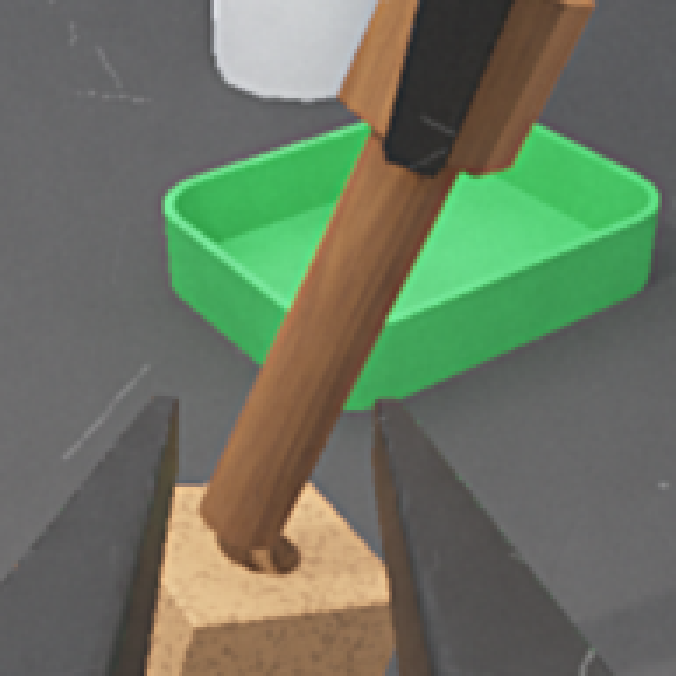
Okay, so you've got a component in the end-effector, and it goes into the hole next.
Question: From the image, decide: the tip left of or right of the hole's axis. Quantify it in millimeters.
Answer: Left, 4.2 mm
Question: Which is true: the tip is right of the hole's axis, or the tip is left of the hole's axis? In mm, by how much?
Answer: Left, 4.2 mm
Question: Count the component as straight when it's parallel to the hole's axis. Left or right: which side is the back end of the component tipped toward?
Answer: Right
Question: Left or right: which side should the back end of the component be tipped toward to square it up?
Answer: Left
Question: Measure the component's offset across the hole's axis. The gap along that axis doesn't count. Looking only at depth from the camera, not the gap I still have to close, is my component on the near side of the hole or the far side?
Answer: It's on the near side.
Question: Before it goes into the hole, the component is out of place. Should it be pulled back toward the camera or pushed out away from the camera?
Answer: Pushed out
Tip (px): (239, 521)
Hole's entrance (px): (259, 548)
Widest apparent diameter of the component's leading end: 87 px
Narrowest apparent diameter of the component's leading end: 45 px
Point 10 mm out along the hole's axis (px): (276, 496)
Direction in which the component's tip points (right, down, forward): [-0.39, 0.83, 0.40]
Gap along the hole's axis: 6.4 mm
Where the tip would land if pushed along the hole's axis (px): (228, 555)
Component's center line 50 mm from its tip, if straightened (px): (333, 225)
